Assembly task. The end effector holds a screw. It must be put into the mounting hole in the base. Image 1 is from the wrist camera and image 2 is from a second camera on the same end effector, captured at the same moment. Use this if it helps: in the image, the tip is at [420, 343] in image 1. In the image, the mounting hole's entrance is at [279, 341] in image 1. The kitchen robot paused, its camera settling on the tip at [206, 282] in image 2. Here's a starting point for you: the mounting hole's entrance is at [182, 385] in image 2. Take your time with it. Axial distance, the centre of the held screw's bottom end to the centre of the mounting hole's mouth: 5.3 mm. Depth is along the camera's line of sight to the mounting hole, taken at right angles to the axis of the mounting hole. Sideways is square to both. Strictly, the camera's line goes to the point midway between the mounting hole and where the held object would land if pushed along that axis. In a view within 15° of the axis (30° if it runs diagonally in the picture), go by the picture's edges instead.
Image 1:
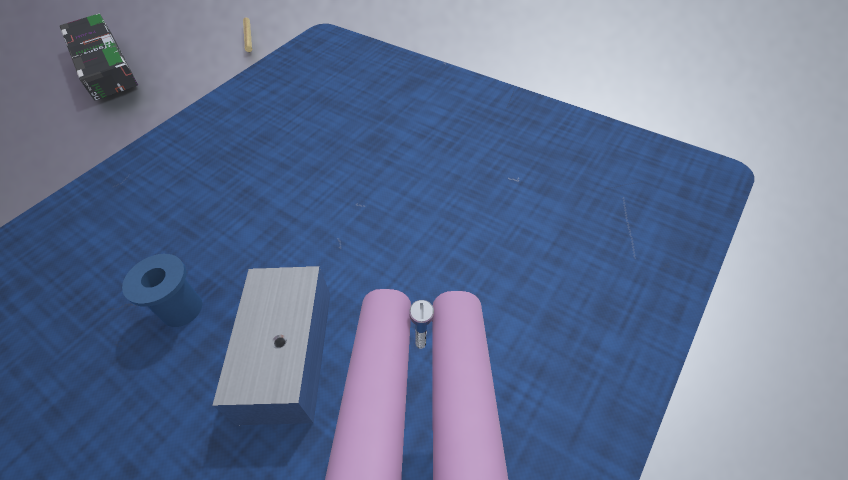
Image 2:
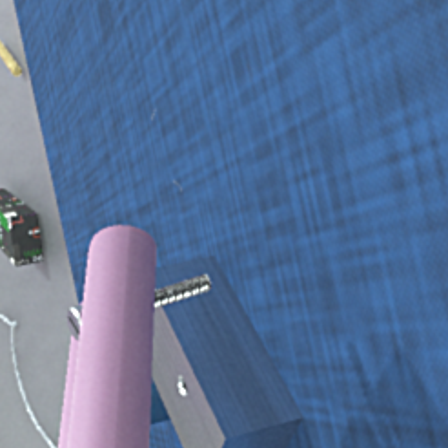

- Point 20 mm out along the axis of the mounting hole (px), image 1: [257, 307]
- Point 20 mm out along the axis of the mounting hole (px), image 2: [96, 407]
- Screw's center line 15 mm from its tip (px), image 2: [131, 306]
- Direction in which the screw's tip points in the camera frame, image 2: [0.87, -0.28, 0.40]
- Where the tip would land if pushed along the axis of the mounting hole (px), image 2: [233, 276]
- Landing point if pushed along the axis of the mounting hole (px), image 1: [421, 351]
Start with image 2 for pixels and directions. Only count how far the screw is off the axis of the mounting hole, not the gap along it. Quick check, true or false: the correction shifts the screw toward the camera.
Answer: False
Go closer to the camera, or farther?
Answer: Farther.
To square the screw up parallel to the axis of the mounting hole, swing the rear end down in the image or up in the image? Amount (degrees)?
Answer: 6 degrees up
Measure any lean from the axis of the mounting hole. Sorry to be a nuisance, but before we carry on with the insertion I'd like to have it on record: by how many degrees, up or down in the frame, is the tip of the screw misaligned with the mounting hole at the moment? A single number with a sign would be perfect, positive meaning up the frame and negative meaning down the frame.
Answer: +6°
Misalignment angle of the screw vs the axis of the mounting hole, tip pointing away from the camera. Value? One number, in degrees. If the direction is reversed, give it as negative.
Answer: 8
